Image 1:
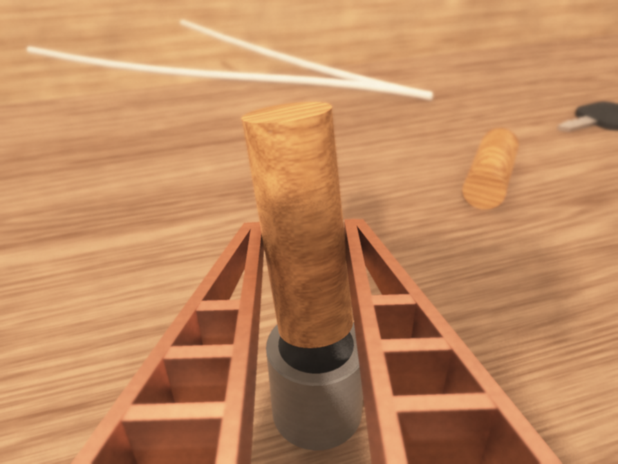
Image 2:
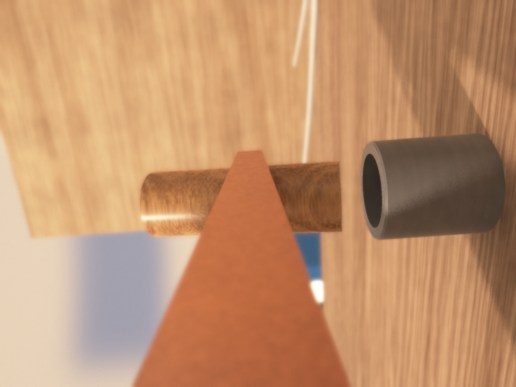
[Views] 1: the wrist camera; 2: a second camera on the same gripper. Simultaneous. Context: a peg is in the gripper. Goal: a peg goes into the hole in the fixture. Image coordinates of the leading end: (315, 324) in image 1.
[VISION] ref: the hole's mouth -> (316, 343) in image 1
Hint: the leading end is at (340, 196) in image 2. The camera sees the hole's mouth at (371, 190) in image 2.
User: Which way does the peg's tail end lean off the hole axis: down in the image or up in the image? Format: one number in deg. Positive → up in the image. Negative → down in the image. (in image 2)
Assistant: 2
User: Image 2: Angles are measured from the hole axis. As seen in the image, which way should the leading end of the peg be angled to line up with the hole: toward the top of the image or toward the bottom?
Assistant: top
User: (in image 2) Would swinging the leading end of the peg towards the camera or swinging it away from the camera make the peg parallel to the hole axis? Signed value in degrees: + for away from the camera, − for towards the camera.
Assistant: 12
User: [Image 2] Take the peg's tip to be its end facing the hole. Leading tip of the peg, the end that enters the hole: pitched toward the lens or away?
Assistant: Toward the lens
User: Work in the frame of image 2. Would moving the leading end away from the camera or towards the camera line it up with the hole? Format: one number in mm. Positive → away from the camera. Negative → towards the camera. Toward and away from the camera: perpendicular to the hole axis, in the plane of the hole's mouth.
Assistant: 0.9
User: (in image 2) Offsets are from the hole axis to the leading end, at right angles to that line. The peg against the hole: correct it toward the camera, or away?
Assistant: away
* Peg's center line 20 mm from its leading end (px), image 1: (303, 234)
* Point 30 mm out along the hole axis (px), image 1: (314, 225)
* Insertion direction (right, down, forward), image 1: [0.02, 0.82, 0.57]
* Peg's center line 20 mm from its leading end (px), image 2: (249, 200)
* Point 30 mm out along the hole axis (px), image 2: (232, 200)
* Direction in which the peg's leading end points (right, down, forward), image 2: [0.97, -0.04, -0.22]
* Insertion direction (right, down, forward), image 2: [1.00, -0.07, -0.02]
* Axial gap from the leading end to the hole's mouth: 6.9 mm
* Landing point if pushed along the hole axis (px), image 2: (372, 194)
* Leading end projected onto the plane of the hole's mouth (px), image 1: (315, 347)
